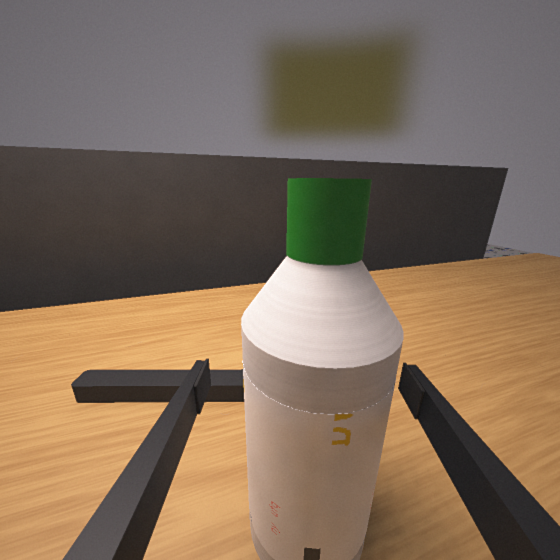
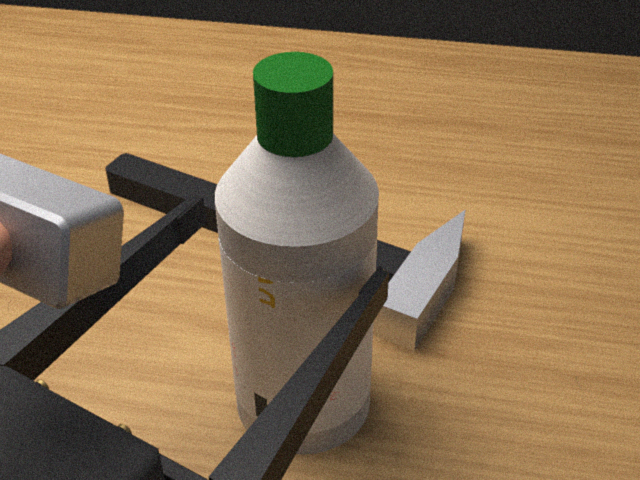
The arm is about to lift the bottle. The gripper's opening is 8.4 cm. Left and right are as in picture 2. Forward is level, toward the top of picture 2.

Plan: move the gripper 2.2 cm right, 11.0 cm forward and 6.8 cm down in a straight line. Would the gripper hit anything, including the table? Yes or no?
Yes
